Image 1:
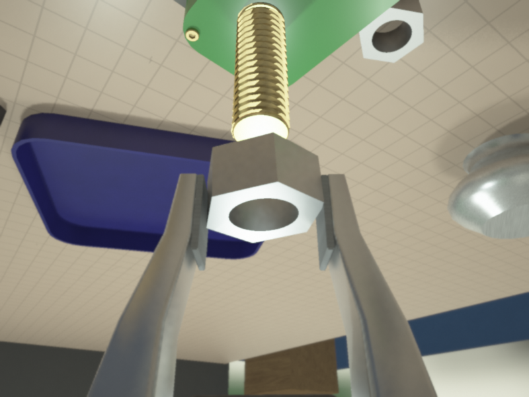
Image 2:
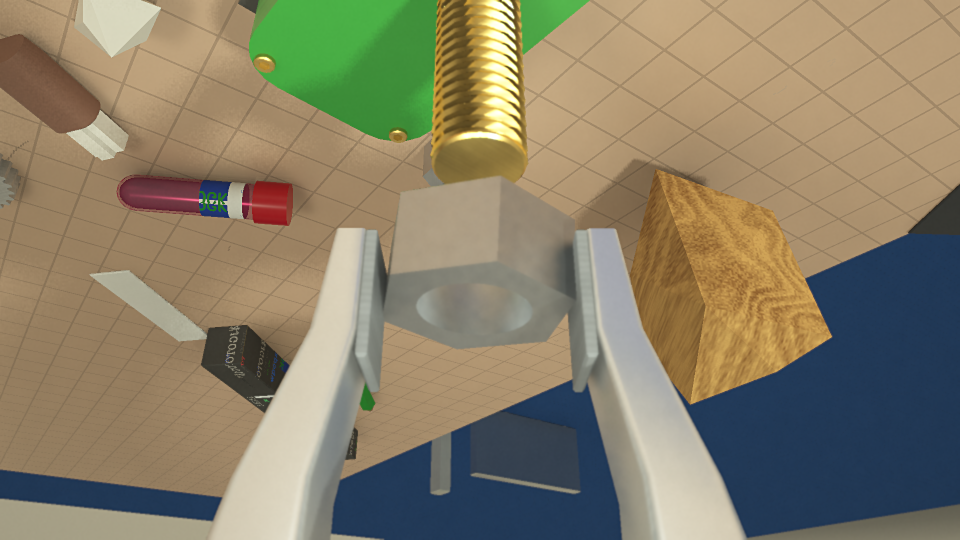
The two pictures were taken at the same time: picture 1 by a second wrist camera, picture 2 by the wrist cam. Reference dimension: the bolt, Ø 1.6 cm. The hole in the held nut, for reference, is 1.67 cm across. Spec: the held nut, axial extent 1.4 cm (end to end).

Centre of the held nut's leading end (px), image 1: (260, 168)
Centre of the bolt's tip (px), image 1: (260, 133)
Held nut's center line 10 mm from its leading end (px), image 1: (262, 202)
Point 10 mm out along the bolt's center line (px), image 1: (260, 164)
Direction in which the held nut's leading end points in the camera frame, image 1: [-0.06, -0.86, 0.51]
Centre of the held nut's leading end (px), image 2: (479, 231)
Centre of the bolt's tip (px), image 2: (479, 166)
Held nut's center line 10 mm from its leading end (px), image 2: (475, 288)
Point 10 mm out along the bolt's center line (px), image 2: (479, 218)
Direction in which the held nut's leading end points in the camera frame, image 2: [0.05, -0.87, 0.49]
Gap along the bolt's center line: 12 mm
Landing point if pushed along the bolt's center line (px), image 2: (479, 169)
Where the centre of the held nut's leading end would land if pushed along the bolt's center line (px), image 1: (260, 131)
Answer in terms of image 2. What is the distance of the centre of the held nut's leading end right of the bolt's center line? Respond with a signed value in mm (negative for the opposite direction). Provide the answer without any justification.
0
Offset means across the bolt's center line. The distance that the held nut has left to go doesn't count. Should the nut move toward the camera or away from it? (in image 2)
toward
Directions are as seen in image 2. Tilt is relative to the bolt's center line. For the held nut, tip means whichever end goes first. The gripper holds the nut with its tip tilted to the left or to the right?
The tip is tilted to the right.
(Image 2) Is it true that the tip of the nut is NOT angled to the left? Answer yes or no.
yes
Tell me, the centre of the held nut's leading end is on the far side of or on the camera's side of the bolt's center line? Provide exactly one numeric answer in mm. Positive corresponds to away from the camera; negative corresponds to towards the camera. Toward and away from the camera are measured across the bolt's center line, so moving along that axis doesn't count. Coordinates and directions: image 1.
-1
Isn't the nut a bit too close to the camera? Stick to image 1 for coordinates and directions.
Yes
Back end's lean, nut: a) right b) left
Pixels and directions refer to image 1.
a
